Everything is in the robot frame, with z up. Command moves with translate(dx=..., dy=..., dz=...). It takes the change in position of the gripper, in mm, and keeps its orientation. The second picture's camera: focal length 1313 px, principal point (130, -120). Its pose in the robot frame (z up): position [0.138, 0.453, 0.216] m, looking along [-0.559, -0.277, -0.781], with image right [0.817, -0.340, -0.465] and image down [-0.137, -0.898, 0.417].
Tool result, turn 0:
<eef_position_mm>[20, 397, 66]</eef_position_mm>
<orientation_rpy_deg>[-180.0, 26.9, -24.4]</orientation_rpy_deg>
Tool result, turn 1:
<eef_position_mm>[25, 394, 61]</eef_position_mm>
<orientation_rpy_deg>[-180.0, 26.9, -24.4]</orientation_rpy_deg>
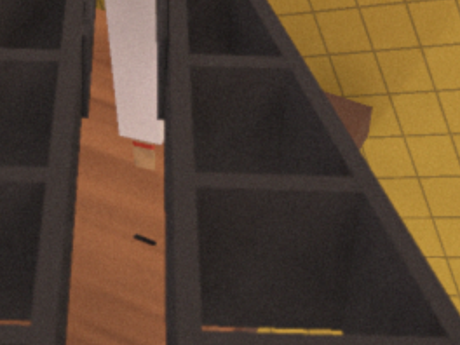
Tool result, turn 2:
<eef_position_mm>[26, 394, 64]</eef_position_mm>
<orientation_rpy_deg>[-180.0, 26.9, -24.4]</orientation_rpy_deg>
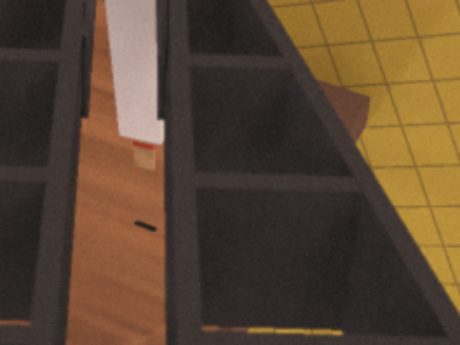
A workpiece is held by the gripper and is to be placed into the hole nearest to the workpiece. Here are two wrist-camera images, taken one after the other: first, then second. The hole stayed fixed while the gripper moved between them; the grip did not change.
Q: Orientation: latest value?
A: [-180.0, 26.9, -24.4]
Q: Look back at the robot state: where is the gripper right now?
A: [26, 394, 64]
